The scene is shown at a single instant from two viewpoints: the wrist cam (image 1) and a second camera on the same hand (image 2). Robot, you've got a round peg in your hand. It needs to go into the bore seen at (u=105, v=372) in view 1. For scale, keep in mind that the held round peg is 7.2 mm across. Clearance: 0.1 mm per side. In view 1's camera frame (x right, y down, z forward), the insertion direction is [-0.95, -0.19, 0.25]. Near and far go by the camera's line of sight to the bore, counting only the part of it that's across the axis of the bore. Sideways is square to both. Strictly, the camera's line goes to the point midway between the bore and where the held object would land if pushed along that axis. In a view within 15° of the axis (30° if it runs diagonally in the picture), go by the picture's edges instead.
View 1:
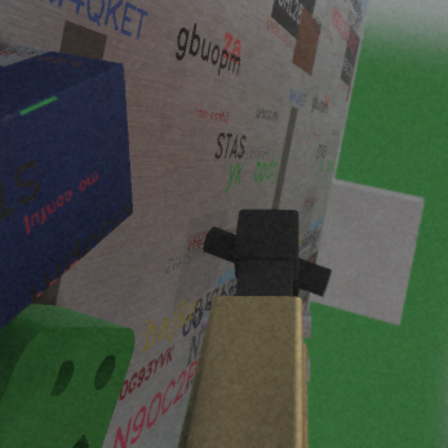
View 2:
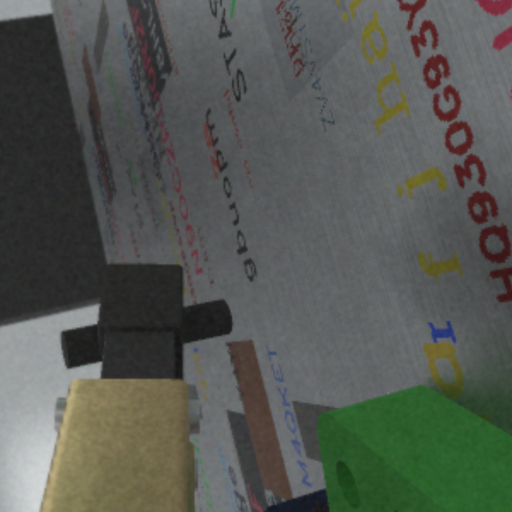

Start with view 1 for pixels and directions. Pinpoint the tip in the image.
[209, 239]
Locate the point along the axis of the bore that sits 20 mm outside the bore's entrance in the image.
[188, 401]
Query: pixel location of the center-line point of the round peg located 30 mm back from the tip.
[315, 278]
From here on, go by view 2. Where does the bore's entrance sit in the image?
[347, 484]
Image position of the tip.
[225, 316]
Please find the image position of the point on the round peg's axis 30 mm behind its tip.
[81, 346]
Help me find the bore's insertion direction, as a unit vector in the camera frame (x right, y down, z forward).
[0.96, -0.18, 0.23]
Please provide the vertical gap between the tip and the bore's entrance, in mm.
6 mm
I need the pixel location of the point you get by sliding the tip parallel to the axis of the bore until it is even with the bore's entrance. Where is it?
[252, 309]
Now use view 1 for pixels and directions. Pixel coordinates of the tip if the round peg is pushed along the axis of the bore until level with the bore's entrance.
[189, 233]
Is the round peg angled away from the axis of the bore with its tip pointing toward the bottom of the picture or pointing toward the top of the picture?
up
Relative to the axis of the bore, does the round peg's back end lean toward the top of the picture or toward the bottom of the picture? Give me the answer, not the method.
down
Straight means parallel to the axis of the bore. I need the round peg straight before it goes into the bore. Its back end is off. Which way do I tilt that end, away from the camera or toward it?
Toward the camera.
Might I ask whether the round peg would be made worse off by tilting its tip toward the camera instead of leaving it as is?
Yes
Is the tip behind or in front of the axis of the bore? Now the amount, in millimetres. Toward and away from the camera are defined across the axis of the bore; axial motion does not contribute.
behind, 19 mm
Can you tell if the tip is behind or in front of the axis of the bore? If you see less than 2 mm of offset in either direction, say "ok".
behind
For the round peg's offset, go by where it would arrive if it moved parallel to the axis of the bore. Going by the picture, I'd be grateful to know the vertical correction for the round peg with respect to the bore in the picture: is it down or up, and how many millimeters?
Down, 35 mm
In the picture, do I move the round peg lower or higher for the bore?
Move it lower in the picture.
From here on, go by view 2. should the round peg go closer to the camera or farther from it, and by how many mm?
closer to the camera, 22 mm
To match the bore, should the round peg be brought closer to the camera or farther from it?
Closer
